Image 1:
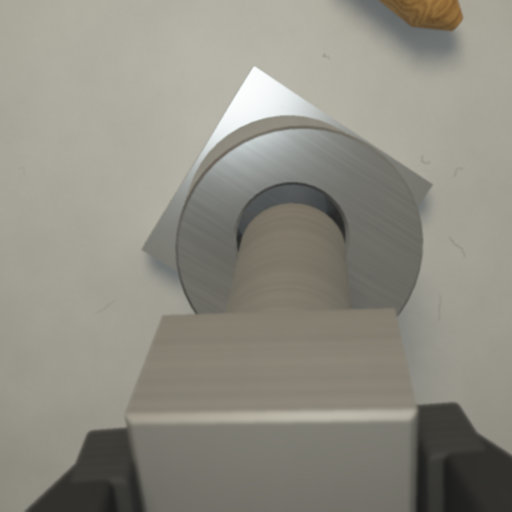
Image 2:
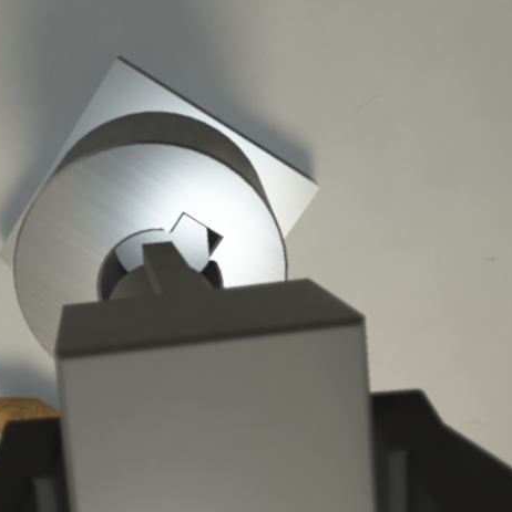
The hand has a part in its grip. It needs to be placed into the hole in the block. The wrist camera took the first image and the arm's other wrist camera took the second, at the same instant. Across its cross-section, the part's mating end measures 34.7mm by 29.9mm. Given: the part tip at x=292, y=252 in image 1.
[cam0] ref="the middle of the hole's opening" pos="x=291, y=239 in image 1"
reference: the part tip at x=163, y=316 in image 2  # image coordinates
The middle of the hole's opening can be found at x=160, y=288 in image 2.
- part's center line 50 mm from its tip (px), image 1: x=287, y=349
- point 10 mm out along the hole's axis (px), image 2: x=159, y=302
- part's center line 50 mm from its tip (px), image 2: x=185, y=375
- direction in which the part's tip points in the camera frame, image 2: [-0.12, -0.09, 0.99]
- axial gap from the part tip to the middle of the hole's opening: 18 mm
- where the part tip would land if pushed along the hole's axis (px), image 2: x=165, y=291
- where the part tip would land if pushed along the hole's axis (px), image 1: x=287, y=237
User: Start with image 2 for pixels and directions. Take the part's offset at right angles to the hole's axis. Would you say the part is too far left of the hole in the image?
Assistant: No
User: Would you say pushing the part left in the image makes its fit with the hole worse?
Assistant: No
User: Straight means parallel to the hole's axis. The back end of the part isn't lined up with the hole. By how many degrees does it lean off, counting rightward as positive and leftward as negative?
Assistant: +6°
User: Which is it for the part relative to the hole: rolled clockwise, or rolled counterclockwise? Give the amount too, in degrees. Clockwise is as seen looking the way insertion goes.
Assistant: counterclockwise, 37°
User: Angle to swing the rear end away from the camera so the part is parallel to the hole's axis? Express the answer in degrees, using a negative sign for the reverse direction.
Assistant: 11
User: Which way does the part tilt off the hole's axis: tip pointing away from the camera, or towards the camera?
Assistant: away
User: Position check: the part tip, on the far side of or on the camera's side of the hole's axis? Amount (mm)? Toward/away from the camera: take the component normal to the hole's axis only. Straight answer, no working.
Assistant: far side, 1 mm
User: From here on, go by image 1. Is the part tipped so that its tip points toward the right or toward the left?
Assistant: Its tip points toward the right.
